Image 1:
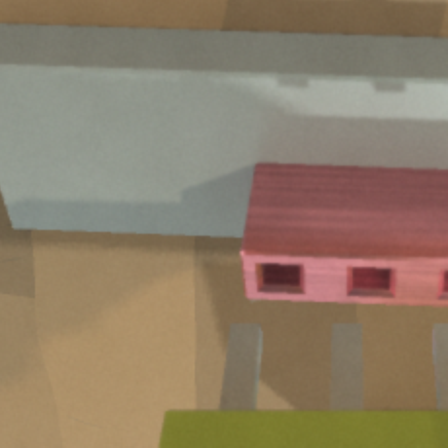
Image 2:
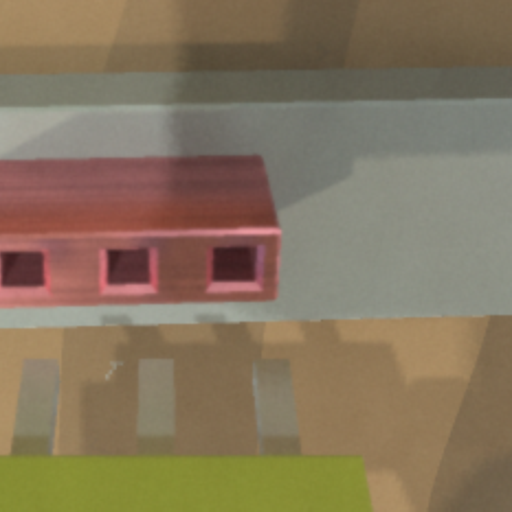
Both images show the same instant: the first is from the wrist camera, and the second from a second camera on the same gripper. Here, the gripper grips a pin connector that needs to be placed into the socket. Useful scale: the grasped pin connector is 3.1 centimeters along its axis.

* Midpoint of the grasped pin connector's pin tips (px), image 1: (347, 333)
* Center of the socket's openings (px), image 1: (371, 282)
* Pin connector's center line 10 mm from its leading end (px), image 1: (346, 409)
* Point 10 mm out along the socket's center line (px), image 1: (369, 352)
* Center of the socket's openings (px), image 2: (128, 271)
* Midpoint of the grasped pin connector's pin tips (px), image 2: (156, 370)
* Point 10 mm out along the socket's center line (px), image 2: (130, 333)
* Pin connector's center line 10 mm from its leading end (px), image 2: (156, 454)
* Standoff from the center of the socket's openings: 0.0106 m
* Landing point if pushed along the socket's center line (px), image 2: (152, 302)
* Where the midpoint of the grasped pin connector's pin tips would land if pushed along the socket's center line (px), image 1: (351, 259)
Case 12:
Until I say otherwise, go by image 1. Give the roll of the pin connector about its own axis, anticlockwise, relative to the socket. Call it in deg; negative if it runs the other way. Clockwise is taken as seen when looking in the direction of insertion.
0
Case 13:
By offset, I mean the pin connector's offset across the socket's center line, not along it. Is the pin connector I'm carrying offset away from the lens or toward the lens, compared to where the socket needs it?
It's offset toward the lens.
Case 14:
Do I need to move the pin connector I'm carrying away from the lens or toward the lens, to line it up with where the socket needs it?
I need to move it away from the lens.
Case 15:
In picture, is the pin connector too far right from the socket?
No
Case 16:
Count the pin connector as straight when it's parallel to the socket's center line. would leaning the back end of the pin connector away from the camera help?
yes
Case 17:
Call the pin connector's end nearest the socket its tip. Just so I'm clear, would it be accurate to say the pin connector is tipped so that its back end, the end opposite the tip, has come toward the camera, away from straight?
Yes
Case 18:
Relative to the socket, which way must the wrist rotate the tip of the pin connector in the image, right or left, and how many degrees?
Right, 2 degrees
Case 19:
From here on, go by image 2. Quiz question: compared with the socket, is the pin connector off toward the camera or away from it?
Away from it
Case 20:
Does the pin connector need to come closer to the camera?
Yes.
